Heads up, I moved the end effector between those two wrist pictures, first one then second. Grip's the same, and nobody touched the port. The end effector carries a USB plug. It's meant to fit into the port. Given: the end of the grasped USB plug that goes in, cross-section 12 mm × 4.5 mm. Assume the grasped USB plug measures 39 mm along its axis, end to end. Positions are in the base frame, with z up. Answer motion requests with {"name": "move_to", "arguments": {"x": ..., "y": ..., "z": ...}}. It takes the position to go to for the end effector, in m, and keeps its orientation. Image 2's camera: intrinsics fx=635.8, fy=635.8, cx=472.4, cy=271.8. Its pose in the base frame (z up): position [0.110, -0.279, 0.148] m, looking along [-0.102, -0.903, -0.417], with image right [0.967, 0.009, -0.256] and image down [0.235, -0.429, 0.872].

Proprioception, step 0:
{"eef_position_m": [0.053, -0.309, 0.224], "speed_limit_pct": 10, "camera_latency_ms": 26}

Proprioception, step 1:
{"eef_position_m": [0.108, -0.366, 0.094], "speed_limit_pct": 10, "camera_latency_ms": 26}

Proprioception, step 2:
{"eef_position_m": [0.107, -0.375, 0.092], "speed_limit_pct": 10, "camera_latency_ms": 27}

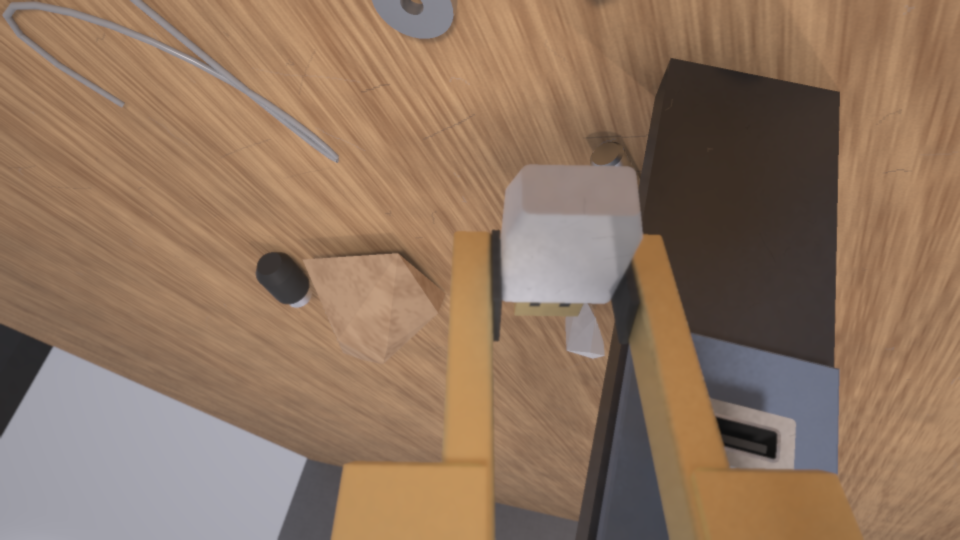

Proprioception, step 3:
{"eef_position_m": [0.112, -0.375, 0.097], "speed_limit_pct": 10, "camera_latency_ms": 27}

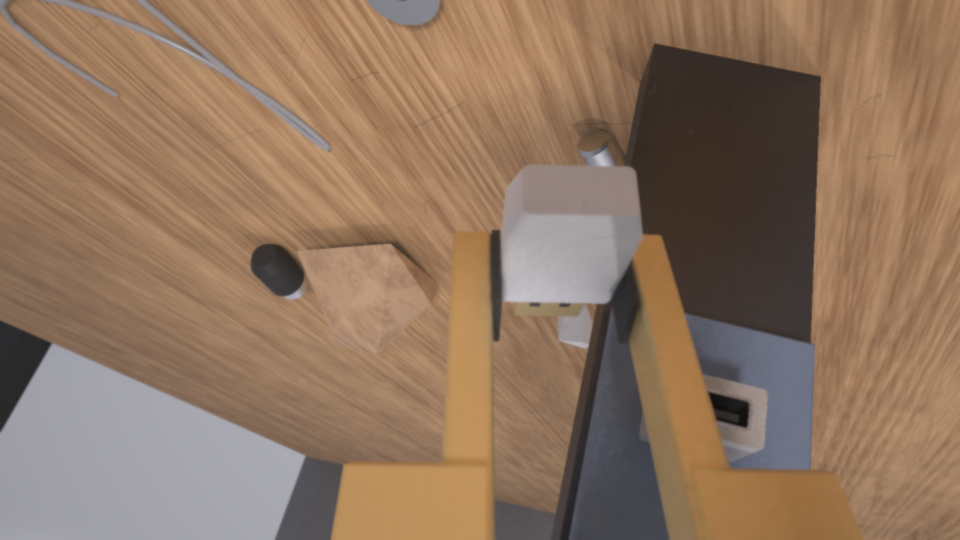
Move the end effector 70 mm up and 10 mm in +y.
{"name": "move_to", "arguments": {"x": 0.112, "y": -0.365, "z": 0.167}}
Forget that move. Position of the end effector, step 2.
[0.107, -0.375, 0.092]
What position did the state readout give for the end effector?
[0.112, -0.375, 0.097]
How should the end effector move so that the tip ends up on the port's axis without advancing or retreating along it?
{"name": "move_to", "arguments": {"x": 0.146, "y": -0.375, "z": 0.106}}
